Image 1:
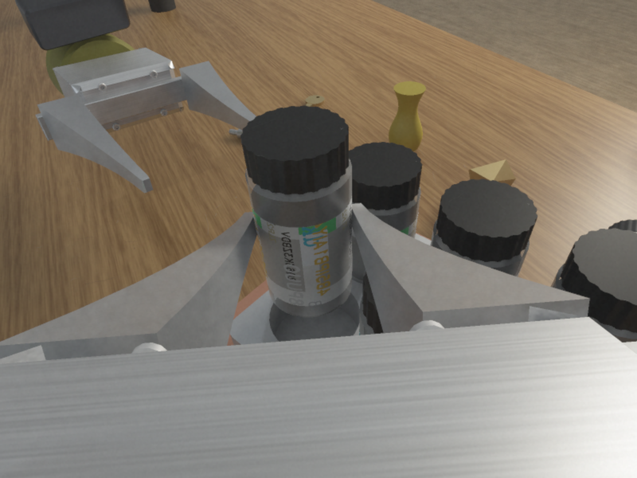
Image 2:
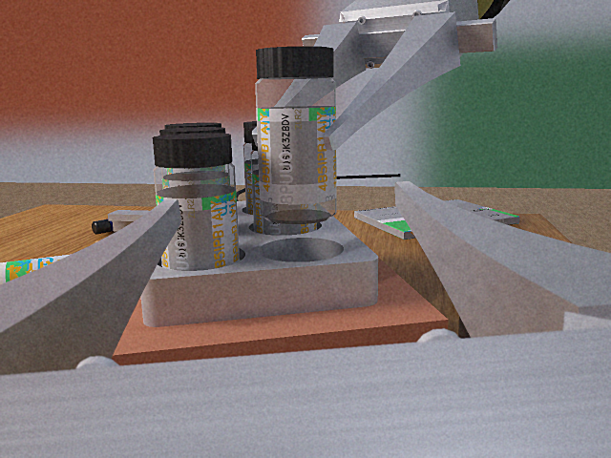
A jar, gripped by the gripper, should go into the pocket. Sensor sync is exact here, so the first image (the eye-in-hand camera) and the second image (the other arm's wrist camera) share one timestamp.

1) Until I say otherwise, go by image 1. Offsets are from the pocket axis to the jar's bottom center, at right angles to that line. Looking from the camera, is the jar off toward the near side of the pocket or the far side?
Far side

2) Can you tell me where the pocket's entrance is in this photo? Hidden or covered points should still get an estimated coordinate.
(314, 314)

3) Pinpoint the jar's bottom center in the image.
(310, 286)

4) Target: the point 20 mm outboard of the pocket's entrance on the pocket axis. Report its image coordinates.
(311, 285)

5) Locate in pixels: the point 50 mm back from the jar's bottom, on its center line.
(301, 193)

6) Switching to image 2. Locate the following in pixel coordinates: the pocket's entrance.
(301, 248)

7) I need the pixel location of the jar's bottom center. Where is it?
(298, 216)

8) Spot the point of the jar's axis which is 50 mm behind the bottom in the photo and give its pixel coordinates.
(296, 107)

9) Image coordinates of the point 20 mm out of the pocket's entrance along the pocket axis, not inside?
(300, 208)

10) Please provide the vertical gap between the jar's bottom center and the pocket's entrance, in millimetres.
17 mm

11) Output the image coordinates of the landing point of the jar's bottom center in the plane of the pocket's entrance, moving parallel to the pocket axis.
(299, 250)

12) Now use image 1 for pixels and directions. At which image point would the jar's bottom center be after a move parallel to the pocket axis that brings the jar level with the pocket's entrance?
(313, 310)

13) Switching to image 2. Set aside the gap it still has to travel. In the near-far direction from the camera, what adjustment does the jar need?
Move it farther from the camera.

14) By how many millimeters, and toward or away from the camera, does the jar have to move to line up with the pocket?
2 mm away from the camera.
